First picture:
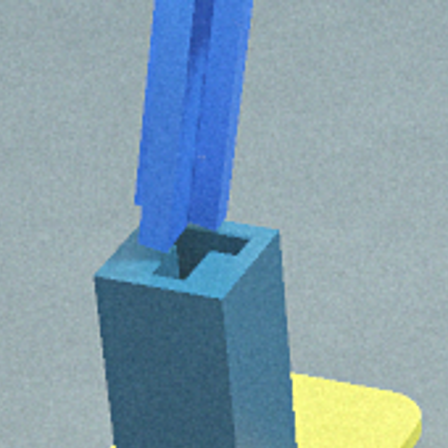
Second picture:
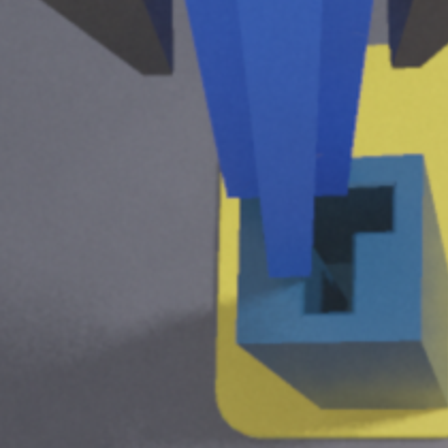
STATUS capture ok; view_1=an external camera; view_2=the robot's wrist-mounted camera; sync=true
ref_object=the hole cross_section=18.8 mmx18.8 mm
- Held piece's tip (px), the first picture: [169, 225]
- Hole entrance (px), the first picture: [187, 252]
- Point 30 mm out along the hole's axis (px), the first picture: [173, 118]
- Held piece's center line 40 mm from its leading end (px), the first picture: [187, 55]
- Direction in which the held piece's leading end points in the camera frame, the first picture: [-0.18, 0.74, 0.65]
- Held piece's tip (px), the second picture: [287, 217]
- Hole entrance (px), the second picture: [328, 249]
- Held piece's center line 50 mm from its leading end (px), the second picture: [281, 58]
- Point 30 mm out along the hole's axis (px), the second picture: [285, 177]
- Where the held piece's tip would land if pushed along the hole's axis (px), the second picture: [291, 223]
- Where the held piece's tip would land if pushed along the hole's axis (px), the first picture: [170, 237]

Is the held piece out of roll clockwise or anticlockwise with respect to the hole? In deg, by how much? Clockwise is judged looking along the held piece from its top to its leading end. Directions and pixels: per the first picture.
Anticlockwise, 3°

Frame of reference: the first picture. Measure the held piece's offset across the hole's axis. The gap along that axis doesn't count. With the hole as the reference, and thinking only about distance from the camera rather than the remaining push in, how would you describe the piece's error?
Further from the camera than the target

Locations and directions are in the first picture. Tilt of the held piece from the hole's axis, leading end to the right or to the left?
Left

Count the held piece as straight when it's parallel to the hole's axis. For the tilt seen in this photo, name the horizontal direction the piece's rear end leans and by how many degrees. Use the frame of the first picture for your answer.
Right, 10°

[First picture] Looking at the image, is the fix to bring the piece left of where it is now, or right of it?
The fix is to bring it right.

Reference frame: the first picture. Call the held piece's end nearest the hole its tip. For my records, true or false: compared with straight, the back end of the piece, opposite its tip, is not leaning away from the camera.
True

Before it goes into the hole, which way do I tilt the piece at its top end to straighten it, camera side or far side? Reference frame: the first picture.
Far side

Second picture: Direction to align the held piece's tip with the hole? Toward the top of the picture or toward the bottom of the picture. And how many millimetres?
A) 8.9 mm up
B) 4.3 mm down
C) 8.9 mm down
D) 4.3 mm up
B
